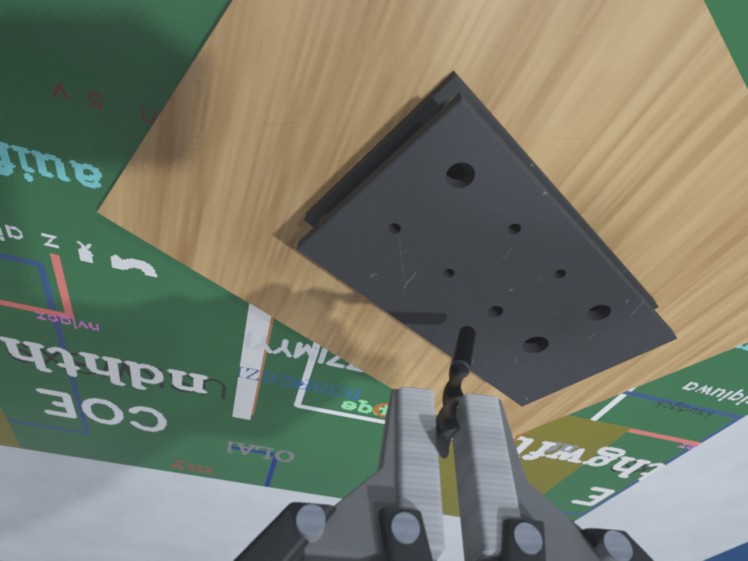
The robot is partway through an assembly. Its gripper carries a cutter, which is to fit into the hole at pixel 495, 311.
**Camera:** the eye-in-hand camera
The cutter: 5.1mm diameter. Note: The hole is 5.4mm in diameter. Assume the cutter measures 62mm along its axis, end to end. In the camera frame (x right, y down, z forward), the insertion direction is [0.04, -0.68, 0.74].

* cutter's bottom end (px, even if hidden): x=467, y=333
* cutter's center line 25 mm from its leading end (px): x=460, y=365
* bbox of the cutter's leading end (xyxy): [460, 327, 474, 339]
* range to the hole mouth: 15.6 cm
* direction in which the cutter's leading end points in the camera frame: [0.27, -0.23, 0.94]
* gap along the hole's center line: 1.2 cm
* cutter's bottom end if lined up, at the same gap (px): x=501, y=338
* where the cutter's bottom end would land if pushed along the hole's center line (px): x=463, y=306

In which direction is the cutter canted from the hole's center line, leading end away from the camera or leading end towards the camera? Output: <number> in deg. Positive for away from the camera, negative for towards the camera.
+31

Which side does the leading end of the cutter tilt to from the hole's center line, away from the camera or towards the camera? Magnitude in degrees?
31° away

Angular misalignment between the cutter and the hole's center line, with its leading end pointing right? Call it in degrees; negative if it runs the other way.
+6

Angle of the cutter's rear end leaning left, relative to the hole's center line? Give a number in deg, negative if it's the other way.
+6

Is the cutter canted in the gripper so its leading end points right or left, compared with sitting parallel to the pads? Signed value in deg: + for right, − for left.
+17

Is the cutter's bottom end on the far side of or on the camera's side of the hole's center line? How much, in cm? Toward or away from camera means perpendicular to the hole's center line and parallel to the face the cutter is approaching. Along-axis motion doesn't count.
0.5 cm to the camera's side

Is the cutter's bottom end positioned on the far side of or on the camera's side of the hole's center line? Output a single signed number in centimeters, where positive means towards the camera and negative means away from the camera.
+0.5
